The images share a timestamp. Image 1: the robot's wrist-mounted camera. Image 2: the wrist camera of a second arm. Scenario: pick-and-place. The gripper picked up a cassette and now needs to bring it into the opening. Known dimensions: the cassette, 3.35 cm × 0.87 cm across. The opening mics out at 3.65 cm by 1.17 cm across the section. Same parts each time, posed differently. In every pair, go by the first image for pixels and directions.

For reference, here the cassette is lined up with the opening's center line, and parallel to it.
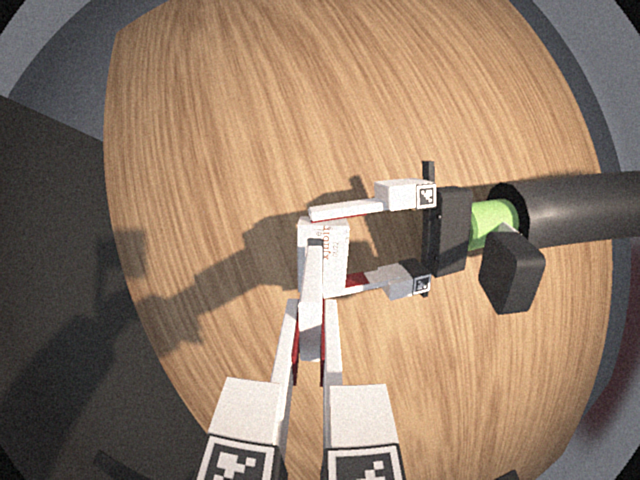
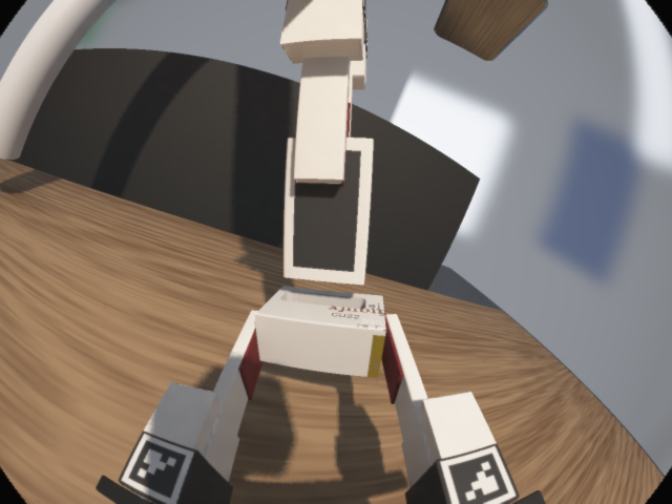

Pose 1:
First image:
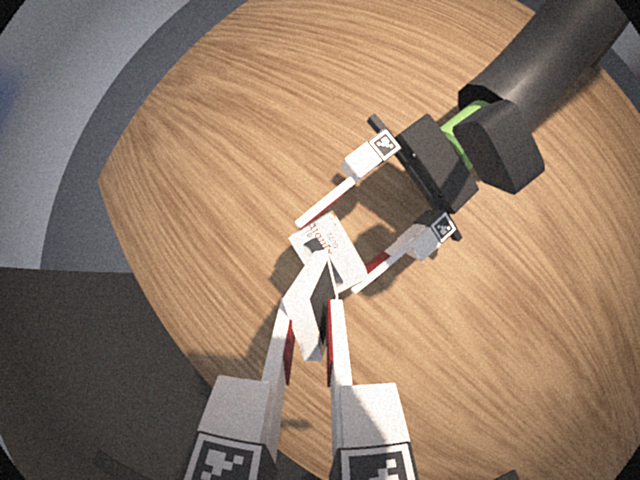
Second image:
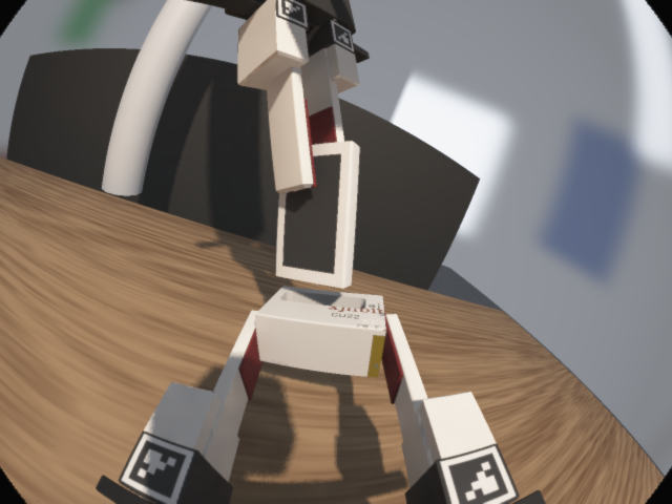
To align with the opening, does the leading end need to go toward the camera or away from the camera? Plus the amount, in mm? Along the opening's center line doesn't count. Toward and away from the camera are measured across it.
4.3 mm toward

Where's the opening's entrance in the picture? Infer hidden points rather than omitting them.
(323, 264)

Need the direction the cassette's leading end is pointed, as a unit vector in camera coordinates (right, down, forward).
[0.18, -0.26, 0.95]

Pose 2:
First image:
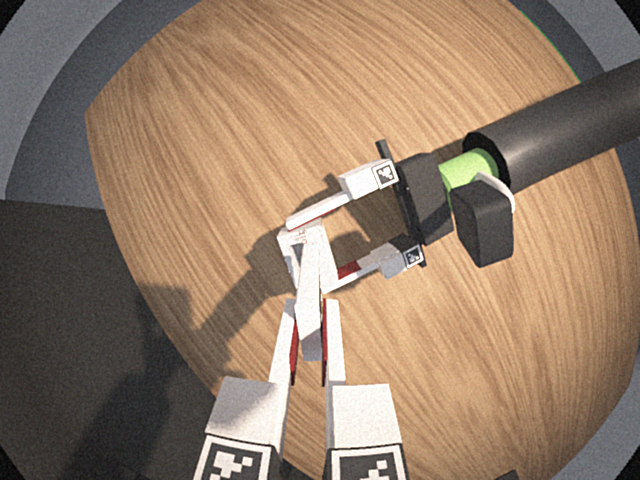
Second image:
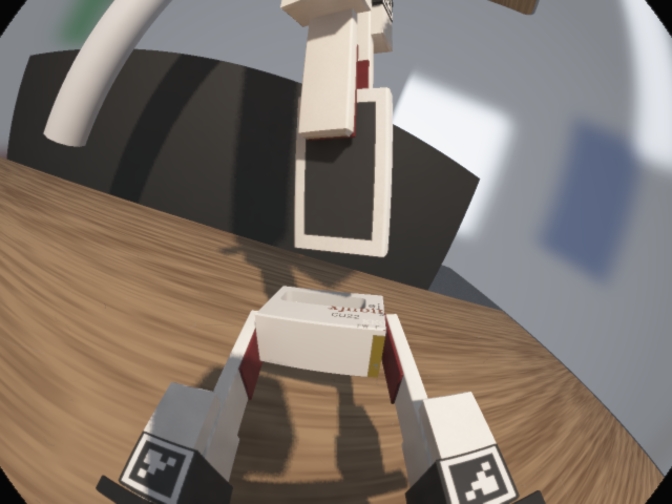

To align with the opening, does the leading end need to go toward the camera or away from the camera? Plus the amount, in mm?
10.6 mm away

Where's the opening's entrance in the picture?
(302, 266)

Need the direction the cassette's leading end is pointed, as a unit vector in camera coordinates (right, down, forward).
[-0.01, -0.36, 0.93]

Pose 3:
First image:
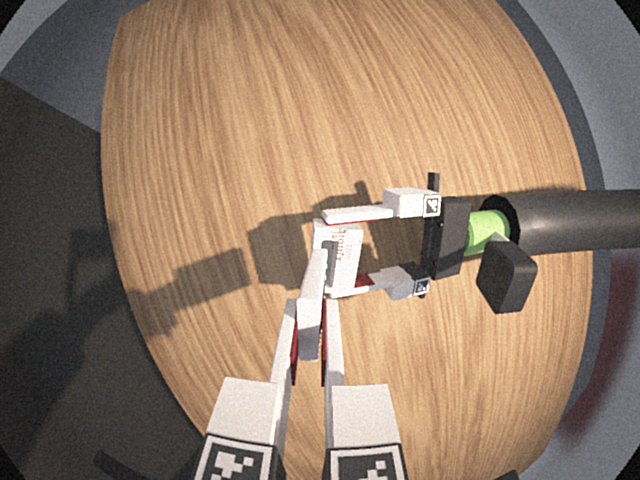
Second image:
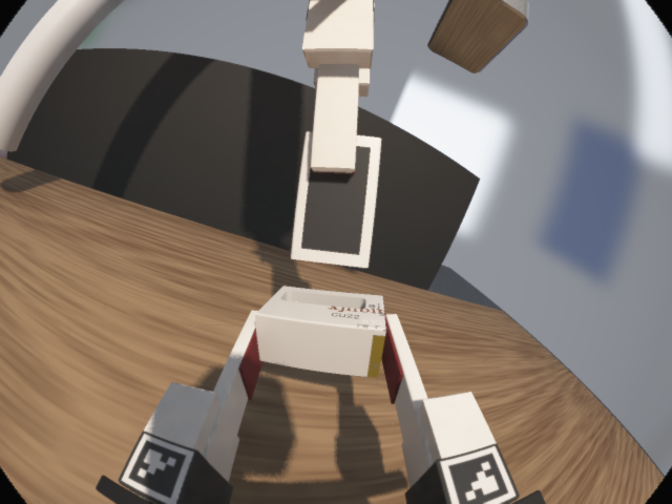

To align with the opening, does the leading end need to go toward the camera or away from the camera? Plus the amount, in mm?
2.4 mm away

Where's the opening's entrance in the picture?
(327, 265)

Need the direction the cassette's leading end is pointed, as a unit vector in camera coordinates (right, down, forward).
[0.07, -0.30, 0.95]
